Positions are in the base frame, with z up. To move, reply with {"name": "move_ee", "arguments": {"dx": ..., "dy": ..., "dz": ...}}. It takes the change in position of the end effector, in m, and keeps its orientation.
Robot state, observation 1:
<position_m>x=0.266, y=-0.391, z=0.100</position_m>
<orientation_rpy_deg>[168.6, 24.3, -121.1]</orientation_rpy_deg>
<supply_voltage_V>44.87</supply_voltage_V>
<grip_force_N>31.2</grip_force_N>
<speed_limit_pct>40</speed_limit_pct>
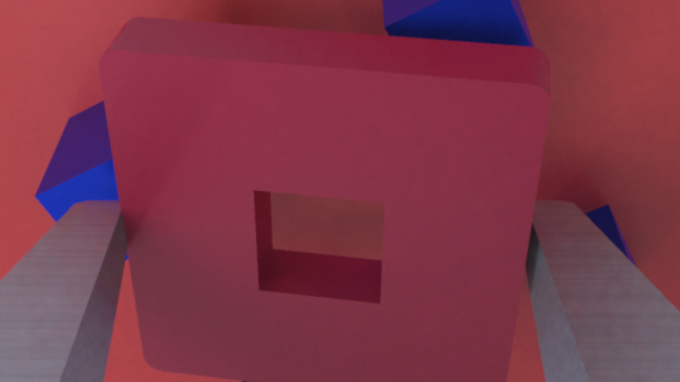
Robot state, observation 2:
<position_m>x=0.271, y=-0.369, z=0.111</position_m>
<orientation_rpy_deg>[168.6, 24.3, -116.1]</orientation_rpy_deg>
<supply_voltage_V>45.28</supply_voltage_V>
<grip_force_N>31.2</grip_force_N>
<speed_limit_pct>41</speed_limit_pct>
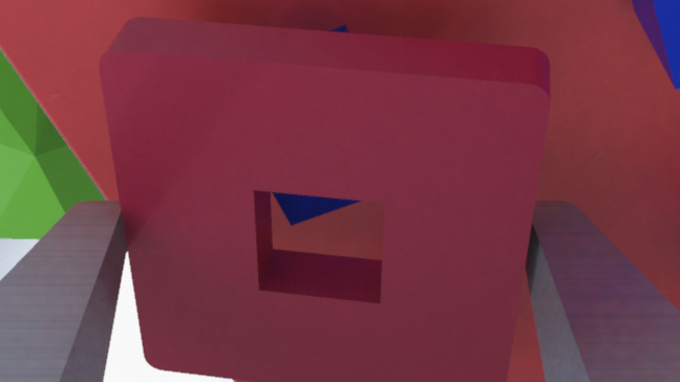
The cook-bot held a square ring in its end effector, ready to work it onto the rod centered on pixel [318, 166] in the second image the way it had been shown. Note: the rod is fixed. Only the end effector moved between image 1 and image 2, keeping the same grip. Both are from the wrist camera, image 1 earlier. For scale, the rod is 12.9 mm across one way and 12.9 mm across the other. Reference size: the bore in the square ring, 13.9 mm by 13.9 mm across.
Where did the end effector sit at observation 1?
x=0.266, y=-0.391, z=0.100
